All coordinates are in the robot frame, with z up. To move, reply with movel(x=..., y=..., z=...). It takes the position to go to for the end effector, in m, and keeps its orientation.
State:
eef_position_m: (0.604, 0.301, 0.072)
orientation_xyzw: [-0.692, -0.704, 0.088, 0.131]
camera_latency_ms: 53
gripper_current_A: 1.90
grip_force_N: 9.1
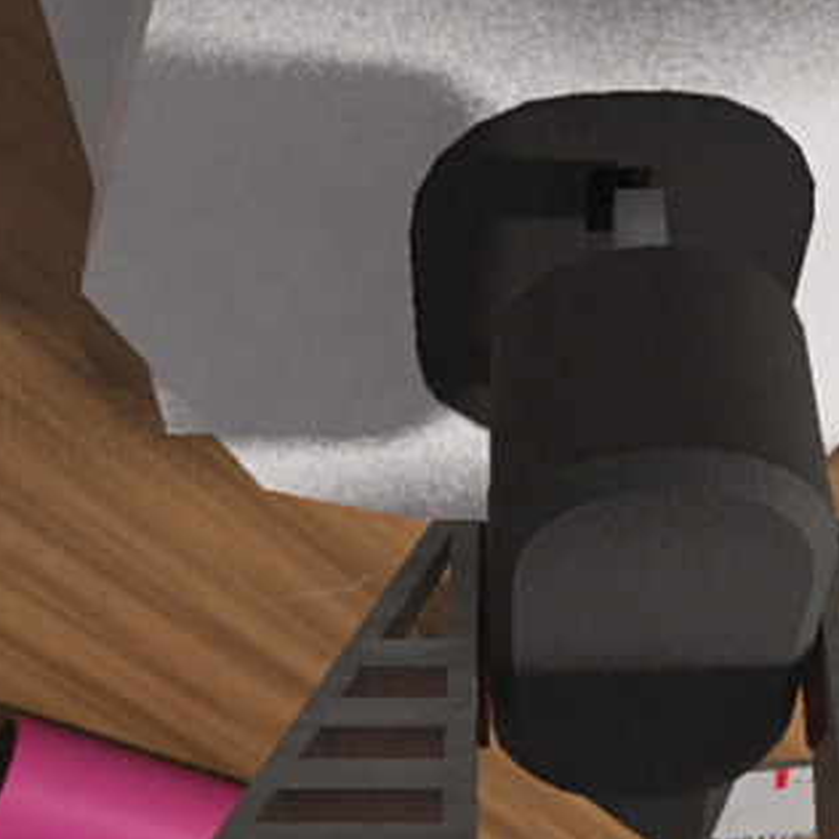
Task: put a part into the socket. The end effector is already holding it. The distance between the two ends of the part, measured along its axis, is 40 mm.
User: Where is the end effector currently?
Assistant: (0.604, 0.301, 0.072)
